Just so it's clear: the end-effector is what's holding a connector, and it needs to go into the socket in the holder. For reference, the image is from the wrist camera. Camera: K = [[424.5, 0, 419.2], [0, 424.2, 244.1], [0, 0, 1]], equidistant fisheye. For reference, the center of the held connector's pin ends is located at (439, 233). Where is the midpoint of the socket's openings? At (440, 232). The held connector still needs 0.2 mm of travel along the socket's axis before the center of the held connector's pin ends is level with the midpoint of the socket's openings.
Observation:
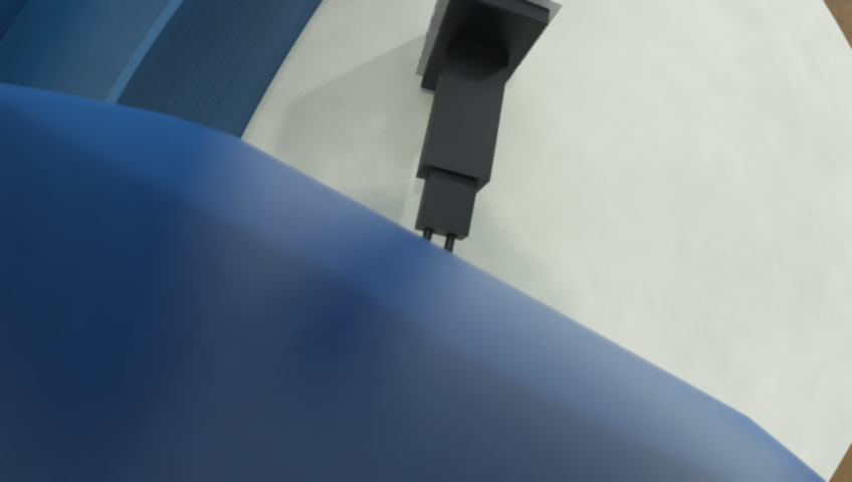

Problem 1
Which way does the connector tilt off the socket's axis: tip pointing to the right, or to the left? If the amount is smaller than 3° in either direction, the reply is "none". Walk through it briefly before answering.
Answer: Tip at (439, 233)
10 mm back along its center line: (430, 278)
If it were straight, that would be at (430, 278)
The difference has a component of 0.0 px to the left
At about 4.75 px/mm, that's 0.0 / 4.75 = 0.0 mm
Its back end leans asin(0.0 / 10) = 0° that way
So: none

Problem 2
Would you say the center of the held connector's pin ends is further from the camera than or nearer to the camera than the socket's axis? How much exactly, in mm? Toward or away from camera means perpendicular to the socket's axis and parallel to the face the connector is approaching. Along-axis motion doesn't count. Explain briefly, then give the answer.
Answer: Tip at (439, 233), socket at (440, 232)
Gap along the axis ≈ 0.2 mm
Pushed straight in, it lands at (439, 232)
Its miss has a component of 0.0 px further from the camera
Scale that way ≈ 1.01 px/mm
Offset = 0.0 / 1.01 = 0.0 mm
So: 0.0 mm
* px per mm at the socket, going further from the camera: 1.0
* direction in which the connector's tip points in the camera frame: [0.20, -0.96, 0.18]
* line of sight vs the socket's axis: 77°
